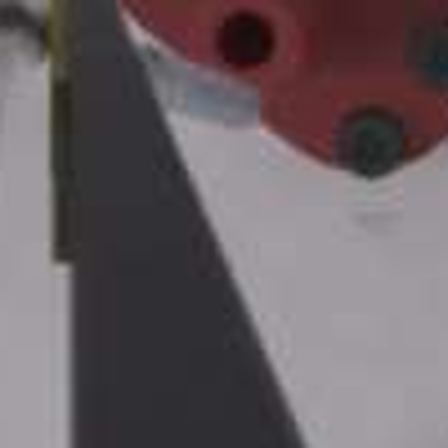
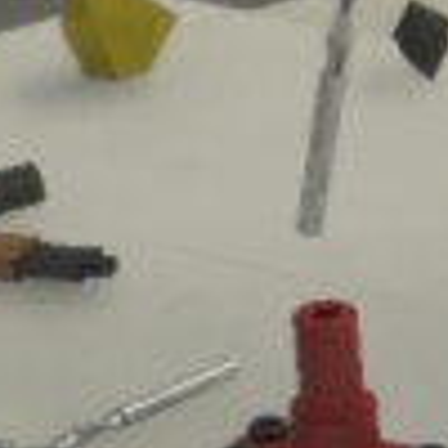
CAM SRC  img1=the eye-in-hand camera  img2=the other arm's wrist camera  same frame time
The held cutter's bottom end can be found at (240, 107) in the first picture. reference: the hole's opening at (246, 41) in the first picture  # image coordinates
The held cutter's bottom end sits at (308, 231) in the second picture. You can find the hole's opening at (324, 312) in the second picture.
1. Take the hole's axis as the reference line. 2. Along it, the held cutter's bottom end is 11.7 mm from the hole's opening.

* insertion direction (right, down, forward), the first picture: [0.19, -0.14, 0.97]
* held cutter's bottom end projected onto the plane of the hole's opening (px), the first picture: (255, 84)
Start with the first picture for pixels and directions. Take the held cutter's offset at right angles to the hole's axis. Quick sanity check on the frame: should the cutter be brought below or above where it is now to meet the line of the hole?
Above
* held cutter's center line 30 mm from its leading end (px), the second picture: (337, 49)
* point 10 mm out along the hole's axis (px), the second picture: (319, 250)
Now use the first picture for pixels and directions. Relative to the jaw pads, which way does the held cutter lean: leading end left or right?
right
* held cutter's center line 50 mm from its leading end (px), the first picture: (15, 27)
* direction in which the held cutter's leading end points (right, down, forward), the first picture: [0.35, 0.12, 0.93]
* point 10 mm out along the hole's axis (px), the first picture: (233, 58)
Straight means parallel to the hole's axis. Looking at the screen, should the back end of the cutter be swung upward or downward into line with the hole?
downward
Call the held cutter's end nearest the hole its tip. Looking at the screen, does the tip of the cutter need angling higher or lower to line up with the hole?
Higher
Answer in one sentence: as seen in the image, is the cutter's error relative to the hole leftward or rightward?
Its error is rightward.
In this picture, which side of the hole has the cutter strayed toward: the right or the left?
It has strayed toward the right.
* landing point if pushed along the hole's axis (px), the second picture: (314, 302)
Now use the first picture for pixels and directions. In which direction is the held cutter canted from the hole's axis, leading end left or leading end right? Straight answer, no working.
right
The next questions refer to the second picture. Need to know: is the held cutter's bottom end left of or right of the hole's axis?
left
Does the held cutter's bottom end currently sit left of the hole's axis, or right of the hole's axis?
left
